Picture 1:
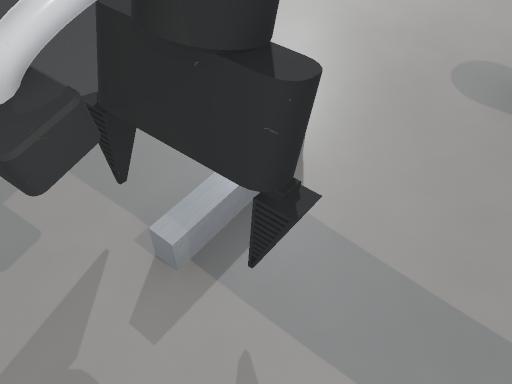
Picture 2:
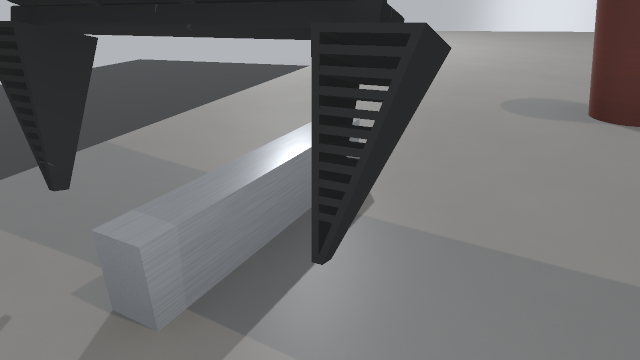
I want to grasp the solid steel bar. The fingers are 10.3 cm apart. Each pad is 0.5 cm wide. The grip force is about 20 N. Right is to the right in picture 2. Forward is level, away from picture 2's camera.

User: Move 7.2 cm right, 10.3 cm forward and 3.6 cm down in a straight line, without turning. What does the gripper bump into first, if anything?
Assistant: The table
